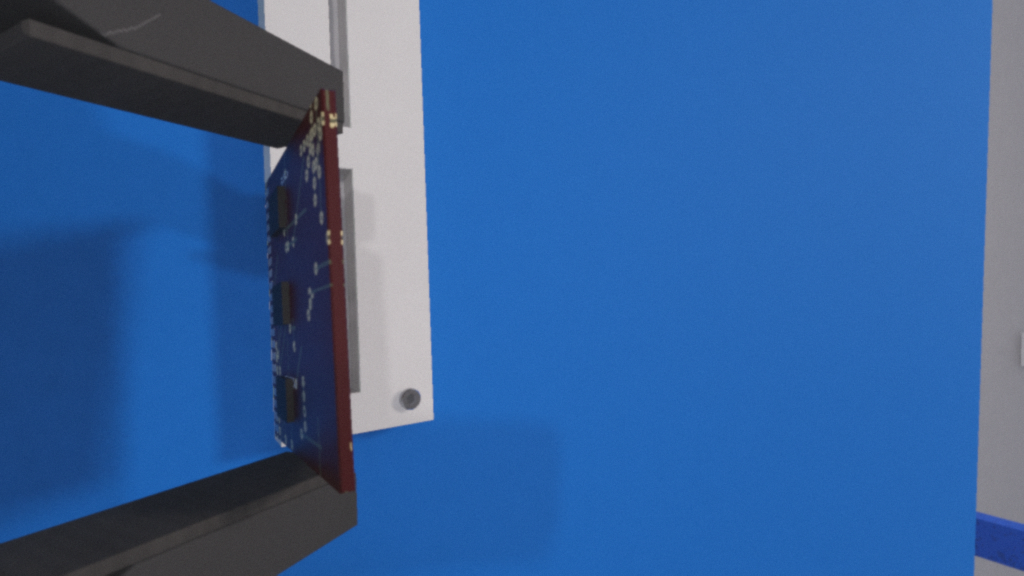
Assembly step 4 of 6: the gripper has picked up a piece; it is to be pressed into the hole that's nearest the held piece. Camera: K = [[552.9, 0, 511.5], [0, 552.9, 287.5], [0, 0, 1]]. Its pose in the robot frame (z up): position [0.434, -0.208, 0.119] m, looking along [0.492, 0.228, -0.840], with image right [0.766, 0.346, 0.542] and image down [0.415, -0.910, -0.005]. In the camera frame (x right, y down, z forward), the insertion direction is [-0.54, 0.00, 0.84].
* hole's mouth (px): (347, 281)
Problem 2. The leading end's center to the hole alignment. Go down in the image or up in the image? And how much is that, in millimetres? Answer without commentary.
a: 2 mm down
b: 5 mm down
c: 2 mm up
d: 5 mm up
d
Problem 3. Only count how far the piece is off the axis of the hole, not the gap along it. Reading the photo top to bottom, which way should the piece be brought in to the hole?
Toward the top
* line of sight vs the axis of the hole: 16°
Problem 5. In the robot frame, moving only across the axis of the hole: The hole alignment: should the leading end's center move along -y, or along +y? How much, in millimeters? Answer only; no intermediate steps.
11 mm +y
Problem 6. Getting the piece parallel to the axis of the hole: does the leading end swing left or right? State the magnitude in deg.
1° left
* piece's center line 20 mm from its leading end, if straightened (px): (300, 312)
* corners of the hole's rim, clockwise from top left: (334, 167), (351, 169), (360, 392), (343, 394)
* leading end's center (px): (274, 308)
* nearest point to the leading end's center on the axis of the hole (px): (360, 280)
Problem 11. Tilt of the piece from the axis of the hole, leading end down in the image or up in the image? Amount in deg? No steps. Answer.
5° down
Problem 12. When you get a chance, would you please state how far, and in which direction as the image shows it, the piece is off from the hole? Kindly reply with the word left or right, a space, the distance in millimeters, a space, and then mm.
left 15 mm
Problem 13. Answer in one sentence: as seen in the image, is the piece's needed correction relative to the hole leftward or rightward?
Its needed correction is rightward.
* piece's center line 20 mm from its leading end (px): (296, 300)
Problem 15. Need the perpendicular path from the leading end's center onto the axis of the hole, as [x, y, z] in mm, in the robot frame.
[11.8, 10.8, 0.0]
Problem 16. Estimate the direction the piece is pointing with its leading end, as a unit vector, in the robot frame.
[0.05, -0.07, -1.00]
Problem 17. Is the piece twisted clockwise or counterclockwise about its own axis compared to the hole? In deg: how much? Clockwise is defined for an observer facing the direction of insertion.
1° clockwise
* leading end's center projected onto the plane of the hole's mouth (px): (266, 307)
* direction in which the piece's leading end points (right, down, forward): [-0.52, 0.09, 0.85]
